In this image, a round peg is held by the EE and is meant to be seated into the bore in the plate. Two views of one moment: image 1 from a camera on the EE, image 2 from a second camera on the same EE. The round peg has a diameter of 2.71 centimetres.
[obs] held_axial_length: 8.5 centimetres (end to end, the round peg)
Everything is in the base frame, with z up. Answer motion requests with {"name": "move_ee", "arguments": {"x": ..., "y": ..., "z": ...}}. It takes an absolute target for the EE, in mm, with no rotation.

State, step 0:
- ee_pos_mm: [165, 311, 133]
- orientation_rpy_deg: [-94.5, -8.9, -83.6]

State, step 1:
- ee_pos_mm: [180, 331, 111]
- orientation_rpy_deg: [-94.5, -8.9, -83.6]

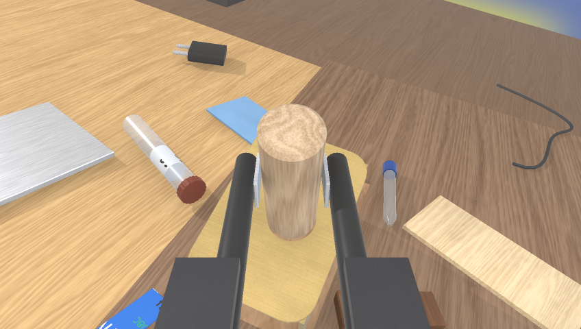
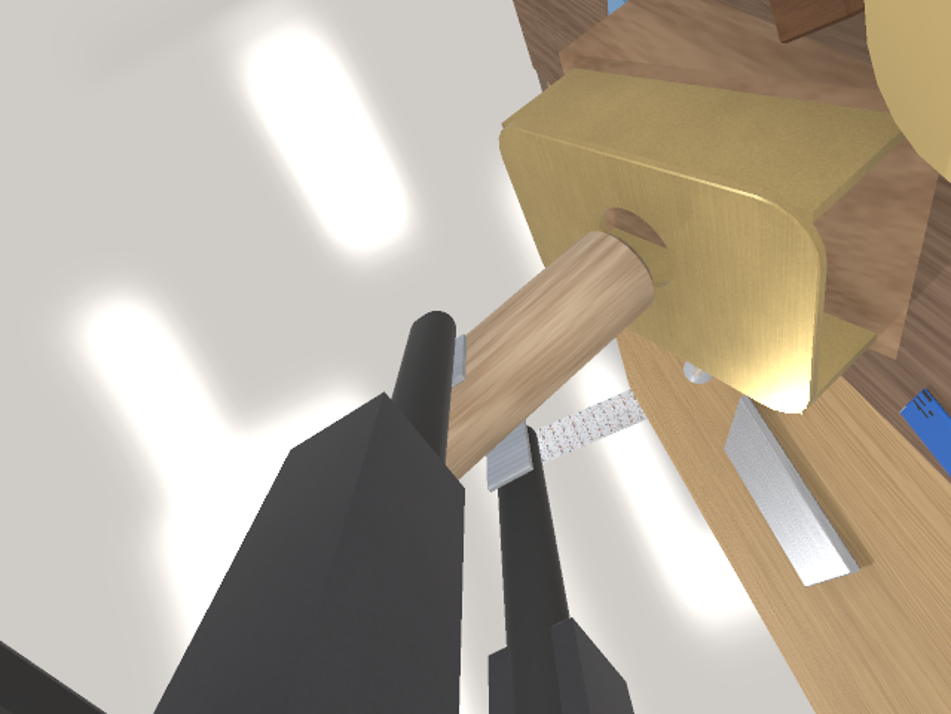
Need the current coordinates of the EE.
[180, 331, 111]

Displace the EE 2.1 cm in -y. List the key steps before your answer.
Now at [180, 331, 111]
Move by [0, -21, 0]
x: 180 + 0 = 180
y: 331 - 21 = 310
z: 111 + 0 = 111
Final answer: {"name": "move_ee", "arguments": {"x": 180, "y": 310, "z": 111}}
